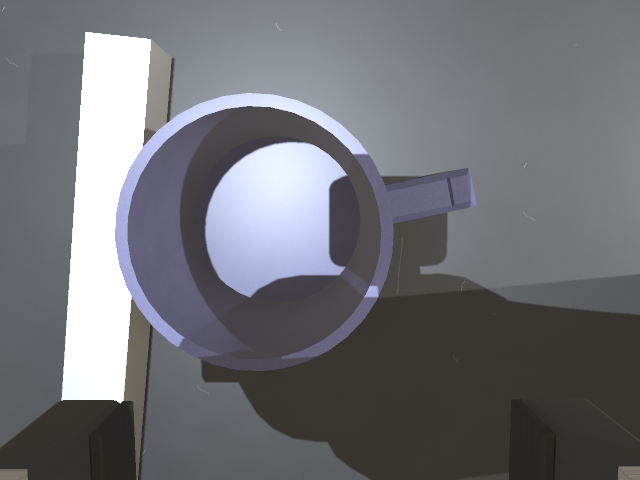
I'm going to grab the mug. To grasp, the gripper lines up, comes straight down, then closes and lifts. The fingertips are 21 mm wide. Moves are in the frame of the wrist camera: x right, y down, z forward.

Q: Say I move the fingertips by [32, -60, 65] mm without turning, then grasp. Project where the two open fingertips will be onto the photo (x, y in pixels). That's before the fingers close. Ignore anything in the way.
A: [308, 182] and [536, 181]

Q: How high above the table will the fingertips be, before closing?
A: 60 mm

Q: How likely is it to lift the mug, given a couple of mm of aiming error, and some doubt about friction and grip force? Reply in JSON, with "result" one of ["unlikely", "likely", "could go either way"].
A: {"result": "likely"}
